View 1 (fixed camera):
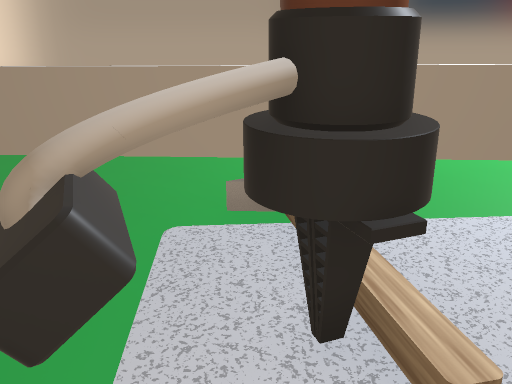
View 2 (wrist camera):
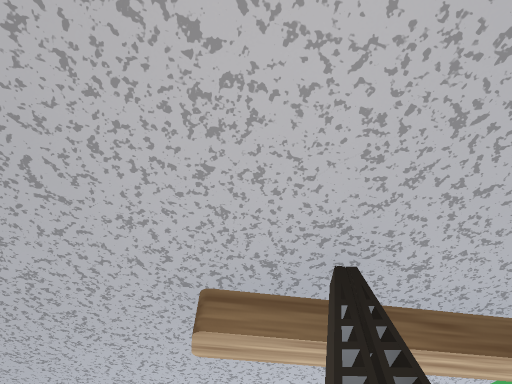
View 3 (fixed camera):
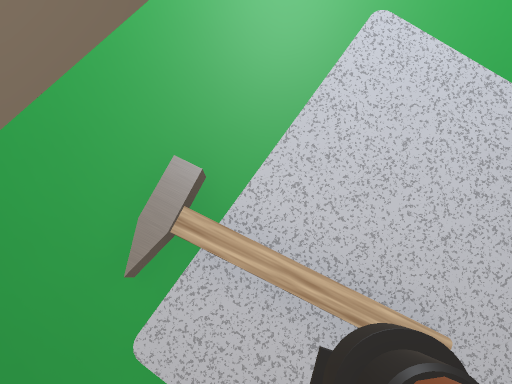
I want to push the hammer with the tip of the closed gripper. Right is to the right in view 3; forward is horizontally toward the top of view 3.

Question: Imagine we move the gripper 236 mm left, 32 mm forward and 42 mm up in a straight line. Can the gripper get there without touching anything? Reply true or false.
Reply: true
